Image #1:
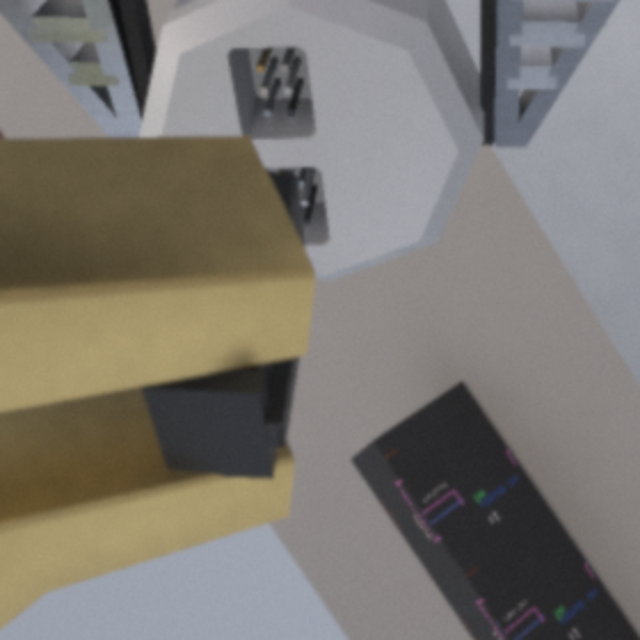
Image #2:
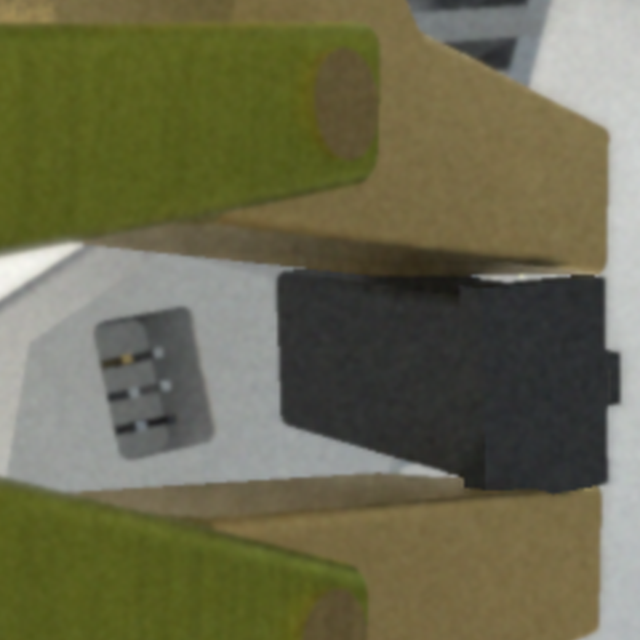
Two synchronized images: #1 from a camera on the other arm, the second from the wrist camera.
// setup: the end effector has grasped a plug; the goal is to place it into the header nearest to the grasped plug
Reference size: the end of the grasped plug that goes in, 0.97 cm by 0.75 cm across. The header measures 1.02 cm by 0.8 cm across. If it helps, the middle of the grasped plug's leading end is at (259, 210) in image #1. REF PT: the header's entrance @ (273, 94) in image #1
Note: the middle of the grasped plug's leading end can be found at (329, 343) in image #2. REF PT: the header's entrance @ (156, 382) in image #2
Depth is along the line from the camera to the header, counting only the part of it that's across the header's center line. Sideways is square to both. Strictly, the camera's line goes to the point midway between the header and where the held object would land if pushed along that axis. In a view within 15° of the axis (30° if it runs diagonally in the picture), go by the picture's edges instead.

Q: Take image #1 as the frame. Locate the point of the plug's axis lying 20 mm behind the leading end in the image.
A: (219, 399)

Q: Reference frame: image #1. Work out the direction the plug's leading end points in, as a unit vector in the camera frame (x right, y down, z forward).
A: [0.02, -0.78, 0.62]

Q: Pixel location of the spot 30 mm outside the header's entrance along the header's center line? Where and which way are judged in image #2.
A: (358, 339)

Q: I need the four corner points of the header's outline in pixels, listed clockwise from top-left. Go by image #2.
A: (91, 323), (191, 304), (220, 439), (120, 463)

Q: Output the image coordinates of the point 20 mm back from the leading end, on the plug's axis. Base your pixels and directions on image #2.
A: (511, 382)

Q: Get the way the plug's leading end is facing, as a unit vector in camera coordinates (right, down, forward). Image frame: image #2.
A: [-0.56, -0.10, 0.82]

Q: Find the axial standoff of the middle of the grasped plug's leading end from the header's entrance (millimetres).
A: 22 mm

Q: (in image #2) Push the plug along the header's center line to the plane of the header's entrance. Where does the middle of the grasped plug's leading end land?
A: (184, 375)

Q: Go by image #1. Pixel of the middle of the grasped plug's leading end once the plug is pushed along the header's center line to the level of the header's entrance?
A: (294, 93)

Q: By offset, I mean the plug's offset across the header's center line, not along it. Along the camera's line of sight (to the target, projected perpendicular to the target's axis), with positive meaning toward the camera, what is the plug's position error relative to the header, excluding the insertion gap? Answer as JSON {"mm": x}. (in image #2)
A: {"mm": -2}

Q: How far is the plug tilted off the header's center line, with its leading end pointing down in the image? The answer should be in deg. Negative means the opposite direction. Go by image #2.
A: -12

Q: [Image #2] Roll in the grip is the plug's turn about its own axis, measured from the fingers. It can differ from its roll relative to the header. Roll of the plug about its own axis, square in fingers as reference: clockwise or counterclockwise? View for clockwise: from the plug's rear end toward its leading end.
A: counterclockwise

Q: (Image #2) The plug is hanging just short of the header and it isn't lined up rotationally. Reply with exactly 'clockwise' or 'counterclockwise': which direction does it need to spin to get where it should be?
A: counterclockwise

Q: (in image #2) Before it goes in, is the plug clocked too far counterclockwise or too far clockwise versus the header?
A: clockwise

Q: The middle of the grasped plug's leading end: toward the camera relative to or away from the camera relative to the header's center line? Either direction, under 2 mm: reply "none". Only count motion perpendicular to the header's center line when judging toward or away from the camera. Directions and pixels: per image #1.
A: none

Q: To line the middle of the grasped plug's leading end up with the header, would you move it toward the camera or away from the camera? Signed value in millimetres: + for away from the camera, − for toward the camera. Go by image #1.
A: 1
